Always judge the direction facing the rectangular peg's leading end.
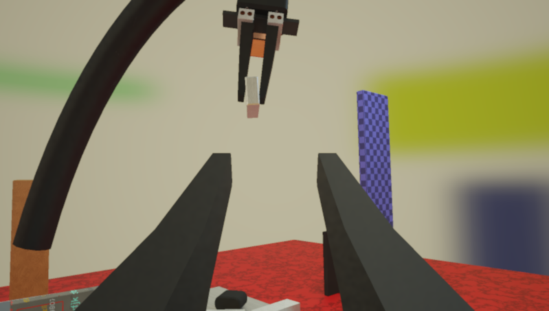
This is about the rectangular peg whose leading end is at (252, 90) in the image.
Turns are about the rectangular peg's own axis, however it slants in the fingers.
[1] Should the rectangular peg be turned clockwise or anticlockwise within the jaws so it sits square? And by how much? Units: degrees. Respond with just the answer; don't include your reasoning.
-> Clockwise, 10°
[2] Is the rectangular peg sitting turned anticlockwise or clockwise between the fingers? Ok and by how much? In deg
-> Anticlockwise, 10°
